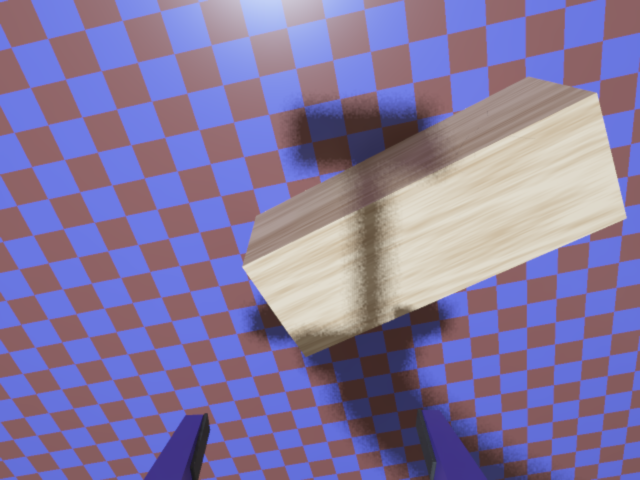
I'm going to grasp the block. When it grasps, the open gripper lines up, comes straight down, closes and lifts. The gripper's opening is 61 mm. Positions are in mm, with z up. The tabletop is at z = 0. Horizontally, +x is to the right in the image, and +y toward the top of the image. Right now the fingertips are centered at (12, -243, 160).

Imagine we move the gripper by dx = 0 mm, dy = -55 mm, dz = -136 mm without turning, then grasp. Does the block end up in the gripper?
No

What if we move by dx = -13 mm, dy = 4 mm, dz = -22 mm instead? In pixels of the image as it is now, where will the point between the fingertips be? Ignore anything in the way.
(274, 359)

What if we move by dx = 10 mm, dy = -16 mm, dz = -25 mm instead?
(341, 395)

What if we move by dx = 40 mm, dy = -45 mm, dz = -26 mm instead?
(415, 446)

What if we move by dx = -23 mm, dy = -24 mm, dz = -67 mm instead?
(260, 339)

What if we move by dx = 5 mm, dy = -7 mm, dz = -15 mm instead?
(327, 397)

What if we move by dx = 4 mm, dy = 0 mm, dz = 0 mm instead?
(325, 418)

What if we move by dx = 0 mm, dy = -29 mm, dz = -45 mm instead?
(312, 383)
